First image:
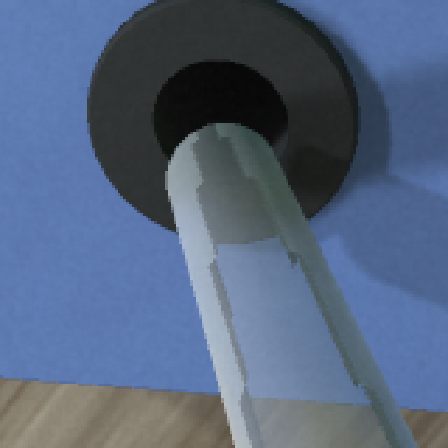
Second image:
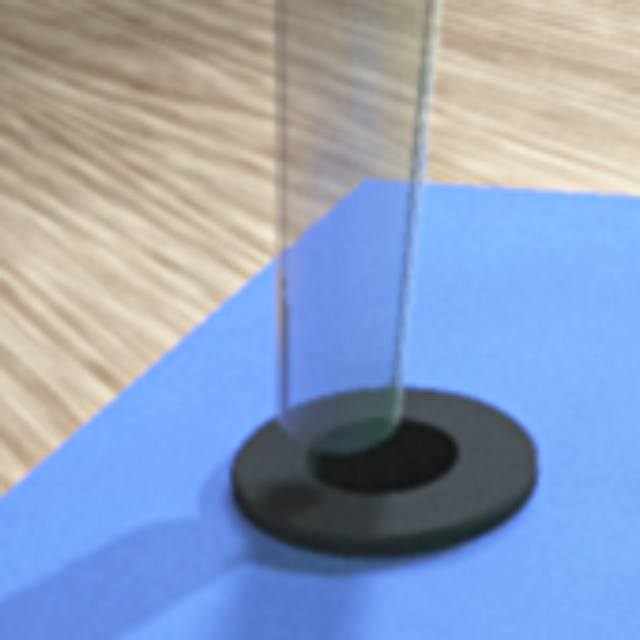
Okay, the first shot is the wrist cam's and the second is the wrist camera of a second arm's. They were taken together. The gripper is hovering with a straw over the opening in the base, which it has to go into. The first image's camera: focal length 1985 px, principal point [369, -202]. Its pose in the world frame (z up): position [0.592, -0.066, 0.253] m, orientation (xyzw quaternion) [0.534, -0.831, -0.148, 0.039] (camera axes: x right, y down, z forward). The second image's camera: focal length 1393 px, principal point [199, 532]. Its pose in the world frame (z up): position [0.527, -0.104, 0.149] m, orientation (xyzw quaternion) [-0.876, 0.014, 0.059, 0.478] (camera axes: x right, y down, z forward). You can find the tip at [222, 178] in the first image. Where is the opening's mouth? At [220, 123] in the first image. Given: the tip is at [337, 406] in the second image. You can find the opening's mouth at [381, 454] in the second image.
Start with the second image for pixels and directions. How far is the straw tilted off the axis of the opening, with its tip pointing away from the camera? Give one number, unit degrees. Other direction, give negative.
19

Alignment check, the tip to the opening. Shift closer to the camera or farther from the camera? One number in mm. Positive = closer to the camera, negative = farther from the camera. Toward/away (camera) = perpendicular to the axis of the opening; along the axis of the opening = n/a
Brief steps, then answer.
The second image: tip at [337, 406], opening at [381, 454]
The first image: tip at [222, 178], opening at [220, 123]
Let g be the gap along the axis, d the offset away from the second image's camera, and s the offset to the right in the second image
s ≈ -3.3 mm
In the second image it looks 4.1 mm out along the axis: 0.87 g + 0.5 d + 0.01 s = 4.1
In the first image it looks 1.9 mm across the axis (right is positive): -0.73 d - 0.68 s = 1.9
Solving: g = 4.5 mm, d = 0.5 mm
So: 0.5

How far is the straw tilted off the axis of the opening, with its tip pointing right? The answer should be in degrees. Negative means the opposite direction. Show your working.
Tip at [337, 406]
30 mm back along its center line: [353, 78]
If it were straight, that would be at [309, 18]
The difference has a component of 40.7 px right
At about 15.32 px/mm, that's 40.7 / 15.32 = 2.7 mm
Its tail end leans asin(2.7 / 30) = 5° that way, so its tip points left
So: -5
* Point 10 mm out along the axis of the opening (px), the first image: [201, 174]
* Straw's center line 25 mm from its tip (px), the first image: [255, 265]
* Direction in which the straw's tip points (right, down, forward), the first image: [-0.17, -0.08, 0.98]
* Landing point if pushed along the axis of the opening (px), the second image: [341, 454]
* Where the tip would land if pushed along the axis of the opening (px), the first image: [231, 155]

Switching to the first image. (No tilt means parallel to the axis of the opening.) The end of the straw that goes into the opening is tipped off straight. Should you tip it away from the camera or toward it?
toward

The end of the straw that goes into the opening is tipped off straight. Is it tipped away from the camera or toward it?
away

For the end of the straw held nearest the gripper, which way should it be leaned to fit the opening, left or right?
left

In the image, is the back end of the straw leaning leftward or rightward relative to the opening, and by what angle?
Rightward, 10°
